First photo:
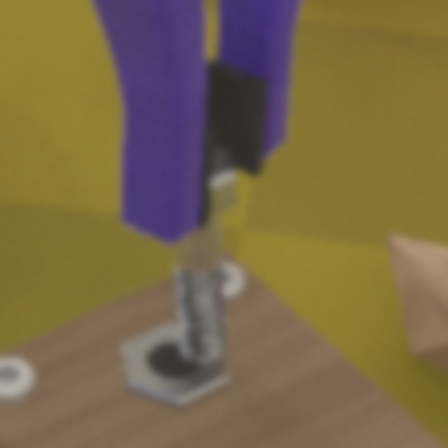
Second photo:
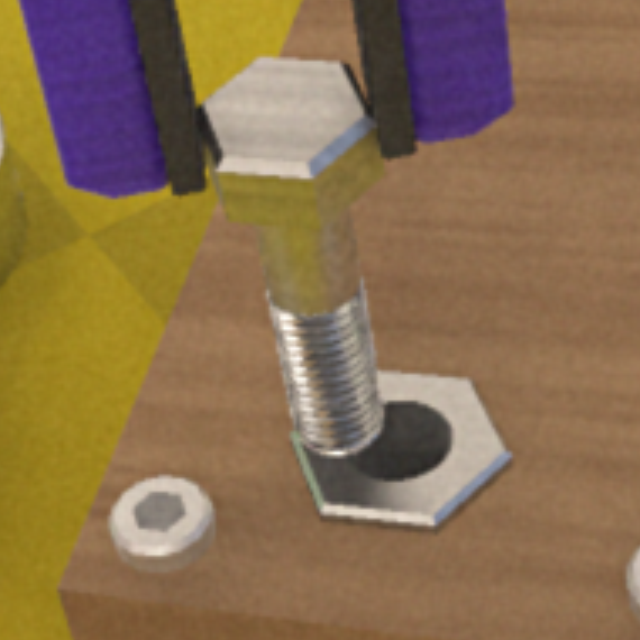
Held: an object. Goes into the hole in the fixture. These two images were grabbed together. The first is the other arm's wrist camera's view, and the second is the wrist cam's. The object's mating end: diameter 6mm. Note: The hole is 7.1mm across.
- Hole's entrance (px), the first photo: [174, 359]
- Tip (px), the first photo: [203, 348]
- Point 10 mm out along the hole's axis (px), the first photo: [176, 298]
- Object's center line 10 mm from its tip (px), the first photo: [200, 284]
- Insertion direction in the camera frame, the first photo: [-0.05, 0.85, 0.52]
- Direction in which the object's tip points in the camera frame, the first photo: [0.03, 0.88, 0.47]
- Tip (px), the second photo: [339, 422]
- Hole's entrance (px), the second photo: [398, 440]
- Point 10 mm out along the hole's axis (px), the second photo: [380, 327]
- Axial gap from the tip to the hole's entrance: 0.4 mm
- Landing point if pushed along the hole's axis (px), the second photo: [339, 426]
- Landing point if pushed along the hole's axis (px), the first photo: [203, 350]
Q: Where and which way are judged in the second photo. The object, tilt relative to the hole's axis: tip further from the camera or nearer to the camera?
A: Further
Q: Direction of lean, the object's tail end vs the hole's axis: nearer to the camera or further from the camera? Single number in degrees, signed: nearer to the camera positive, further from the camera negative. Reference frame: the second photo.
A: 5
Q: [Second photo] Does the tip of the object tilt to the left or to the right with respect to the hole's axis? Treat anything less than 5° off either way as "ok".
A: ok
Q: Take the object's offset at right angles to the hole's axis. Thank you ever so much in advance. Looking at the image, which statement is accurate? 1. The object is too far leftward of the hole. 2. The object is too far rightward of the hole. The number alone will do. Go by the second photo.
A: 1
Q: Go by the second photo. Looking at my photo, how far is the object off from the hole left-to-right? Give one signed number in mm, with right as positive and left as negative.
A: -3.6 mm
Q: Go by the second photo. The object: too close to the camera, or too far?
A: Too far
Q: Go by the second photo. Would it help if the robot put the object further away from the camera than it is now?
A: No
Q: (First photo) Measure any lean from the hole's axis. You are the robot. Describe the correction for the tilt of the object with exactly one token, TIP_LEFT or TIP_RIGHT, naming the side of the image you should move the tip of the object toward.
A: TIP_LEFT
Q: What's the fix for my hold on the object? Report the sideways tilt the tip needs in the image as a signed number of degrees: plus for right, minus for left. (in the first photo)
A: -4°
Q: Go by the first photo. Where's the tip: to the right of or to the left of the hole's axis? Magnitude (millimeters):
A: 3.6 mm right
